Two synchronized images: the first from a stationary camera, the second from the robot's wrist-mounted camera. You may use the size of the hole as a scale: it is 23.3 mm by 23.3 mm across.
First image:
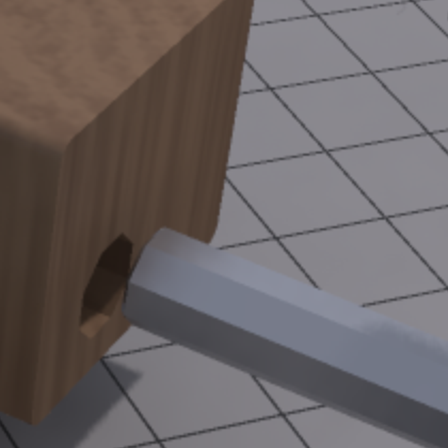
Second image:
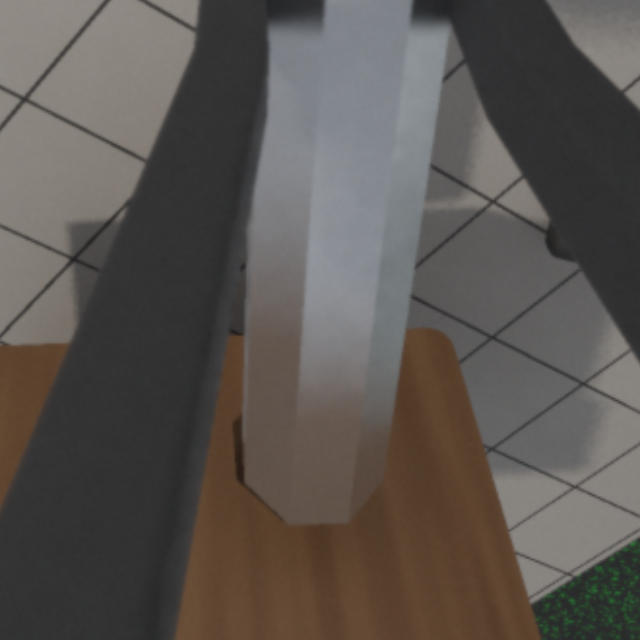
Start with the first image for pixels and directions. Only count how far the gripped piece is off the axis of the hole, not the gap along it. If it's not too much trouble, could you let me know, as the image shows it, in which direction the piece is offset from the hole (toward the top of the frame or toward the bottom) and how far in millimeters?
Toward the top of the frame, 5.4 mm
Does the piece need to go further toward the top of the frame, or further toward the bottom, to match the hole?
Further toward the bottom
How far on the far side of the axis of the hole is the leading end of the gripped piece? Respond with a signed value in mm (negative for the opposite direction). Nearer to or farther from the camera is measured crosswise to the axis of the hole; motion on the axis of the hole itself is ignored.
-4.1
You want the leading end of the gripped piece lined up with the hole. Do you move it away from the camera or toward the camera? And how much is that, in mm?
away, 4.1 mm
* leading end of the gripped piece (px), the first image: [143, 274]
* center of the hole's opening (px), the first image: [106, 286]
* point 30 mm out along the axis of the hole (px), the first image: [227, 335]
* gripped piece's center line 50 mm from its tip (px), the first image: [351, 359]
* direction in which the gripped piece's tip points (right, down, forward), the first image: [-0.87, -0.38, 0.32]
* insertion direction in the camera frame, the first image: [-0.87, -0.37, 0.32]
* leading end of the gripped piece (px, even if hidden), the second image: [310, 457]
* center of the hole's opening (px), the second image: [303, 446]
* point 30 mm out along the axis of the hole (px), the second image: [312, 330]
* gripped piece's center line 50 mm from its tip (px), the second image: [329, 232]
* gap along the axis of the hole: 8.4 mm
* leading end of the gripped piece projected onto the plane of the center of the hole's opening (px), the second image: [307, 488]
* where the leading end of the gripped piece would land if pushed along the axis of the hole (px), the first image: [109, 260]
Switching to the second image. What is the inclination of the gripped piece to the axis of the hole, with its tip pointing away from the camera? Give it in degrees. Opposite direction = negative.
-1
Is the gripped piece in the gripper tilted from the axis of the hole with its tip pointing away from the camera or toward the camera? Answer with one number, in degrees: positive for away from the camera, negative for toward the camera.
-1
